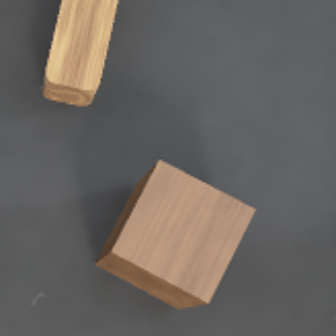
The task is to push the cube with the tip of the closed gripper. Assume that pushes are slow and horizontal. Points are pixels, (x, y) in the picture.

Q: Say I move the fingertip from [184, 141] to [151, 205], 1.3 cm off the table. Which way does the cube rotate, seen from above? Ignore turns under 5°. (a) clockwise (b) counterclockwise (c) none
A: b
